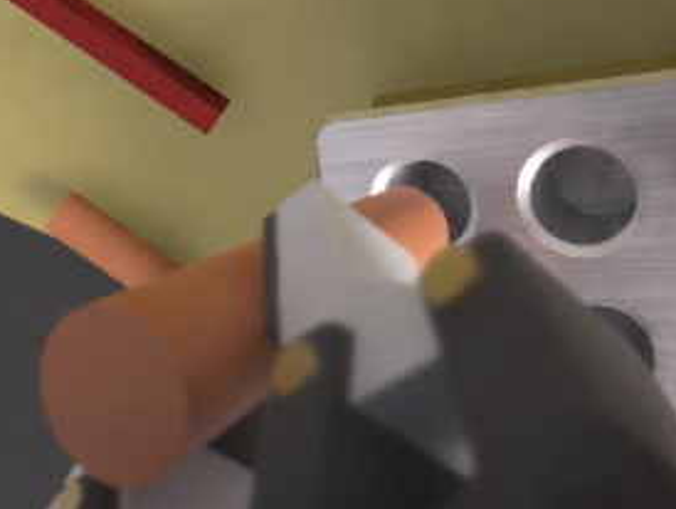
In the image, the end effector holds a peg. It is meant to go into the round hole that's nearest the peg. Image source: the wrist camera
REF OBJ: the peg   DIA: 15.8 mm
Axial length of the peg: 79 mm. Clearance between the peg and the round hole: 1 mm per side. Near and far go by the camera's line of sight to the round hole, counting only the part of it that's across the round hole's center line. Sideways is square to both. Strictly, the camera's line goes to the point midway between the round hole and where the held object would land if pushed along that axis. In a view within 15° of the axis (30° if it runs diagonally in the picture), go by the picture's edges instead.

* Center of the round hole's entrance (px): (422, 207)
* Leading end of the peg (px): (403, 230)
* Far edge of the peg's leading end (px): (366, 250)
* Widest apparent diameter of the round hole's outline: 94 px
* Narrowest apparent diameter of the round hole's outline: 87 px
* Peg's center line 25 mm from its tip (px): (349, 261)
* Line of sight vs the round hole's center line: 19°
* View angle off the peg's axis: 21°
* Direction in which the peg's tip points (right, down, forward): [0.47, -0.08, 0.88]
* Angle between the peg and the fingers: 42°
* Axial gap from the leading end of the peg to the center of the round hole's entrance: 15.5 mm
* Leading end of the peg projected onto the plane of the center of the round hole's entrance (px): (428, 216)
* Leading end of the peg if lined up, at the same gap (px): (396, 221)
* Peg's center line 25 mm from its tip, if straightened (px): (348, 261)
